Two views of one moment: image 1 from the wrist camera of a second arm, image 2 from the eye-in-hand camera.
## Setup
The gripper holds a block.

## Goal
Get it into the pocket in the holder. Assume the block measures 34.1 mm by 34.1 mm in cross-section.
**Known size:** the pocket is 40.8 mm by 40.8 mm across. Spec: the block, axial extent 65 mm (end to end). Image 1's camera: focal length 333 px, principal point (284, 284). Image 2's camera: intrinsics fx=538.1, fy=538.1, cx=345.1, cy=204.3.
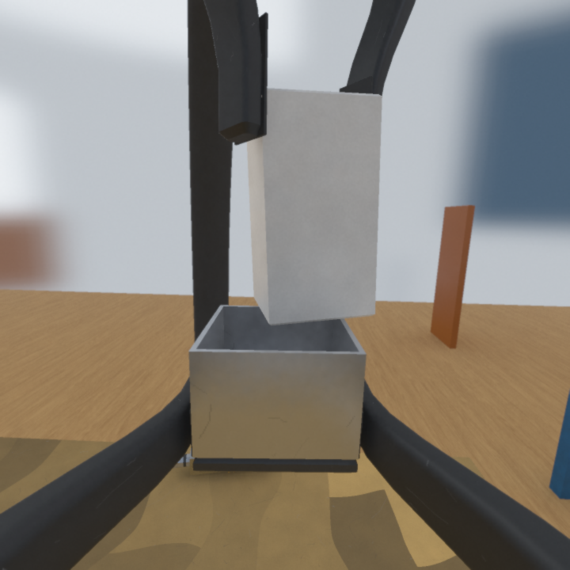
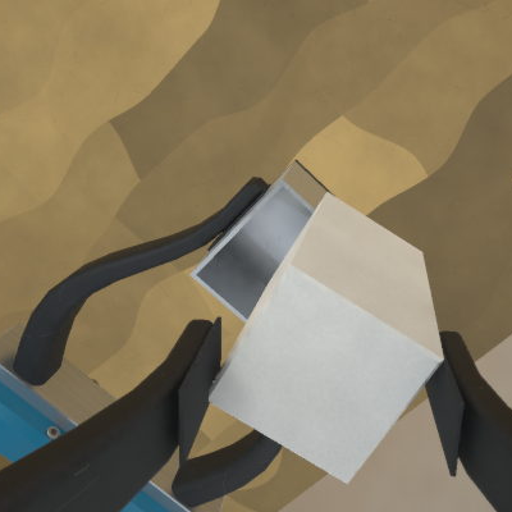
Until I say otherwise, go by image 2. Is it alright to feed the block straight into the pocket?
Not yet. Tilt the block's tail end 3° to the right, pivoting on its tip. Turn it 12° clockwise, as seen from its tail end. Move the block 17 mm to the left and 8 mm away from the viewer. Then slide it straight in.
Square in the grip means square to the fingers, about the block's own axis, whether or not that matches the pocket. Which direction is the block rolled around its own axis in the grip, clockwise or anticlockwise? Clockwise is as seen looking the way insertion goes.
Clockwise
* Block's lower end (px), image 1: (308, 306)
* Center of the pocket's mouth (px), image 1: (278, 324)
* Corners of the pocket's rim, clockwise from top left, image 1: (223, 306), (333, 308), (359, 351), (195, 349)
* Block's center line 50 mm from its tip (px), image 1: (306, 158)
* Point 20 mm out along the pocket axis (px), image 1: (279, 260)
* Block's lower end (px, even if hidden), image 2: (345, 265)
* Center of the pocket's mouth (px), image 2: (286, 275)
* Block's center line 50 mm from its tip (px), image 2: (327, 344)
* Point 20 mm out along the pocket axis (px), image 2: (276, 302)
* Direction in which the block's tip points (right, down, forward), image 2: [0.07, -0.24, 0.97]
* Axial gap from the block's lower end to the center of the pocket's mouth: 2 mm
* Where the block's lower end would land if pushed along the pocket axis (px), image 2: (345, 263)
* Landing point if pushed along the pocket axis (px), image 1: (307, 311)
